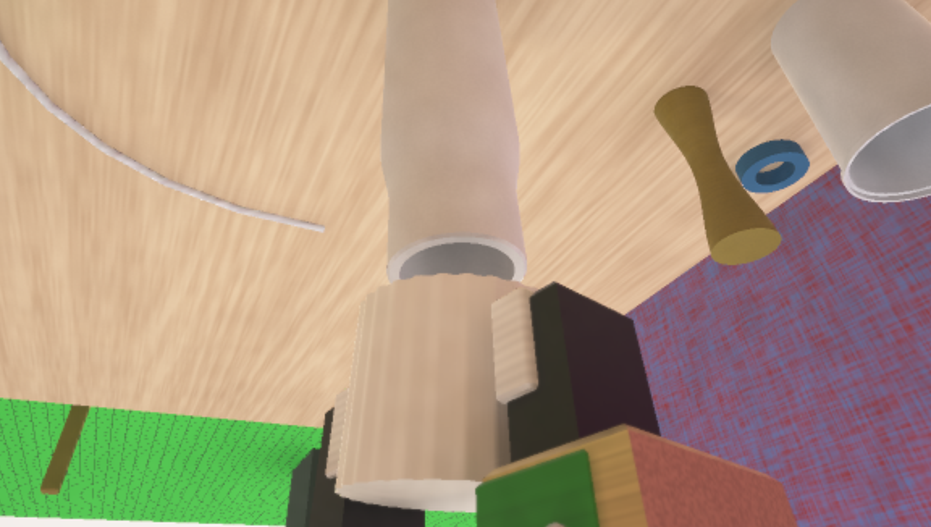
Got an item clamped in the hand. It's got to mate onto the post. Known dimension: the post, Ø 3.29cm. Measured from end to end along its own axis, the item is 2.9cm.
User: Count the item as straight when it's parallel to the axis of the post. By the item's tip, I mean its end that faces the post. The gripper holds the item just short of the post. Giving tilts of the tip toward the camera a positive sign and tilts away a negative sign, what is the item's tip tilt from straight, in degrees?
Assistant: +5°
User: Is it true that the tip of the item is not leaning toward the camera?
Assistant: No
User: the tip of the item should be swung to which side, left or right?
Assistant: left
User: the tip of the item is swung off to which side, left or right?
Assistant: right
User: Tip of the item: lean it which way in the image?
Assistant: Left
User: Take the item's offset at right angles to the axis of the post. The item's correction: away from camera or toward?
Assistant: Away from the camera.
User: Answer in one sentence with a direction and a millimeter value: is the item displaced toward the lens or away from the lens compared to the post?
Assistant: It is displaced 17 mm toward the lens.
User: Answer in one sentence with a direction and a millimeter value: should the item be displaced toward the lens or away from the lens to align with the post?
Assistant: It should be displaced 17 mm away from the lens.
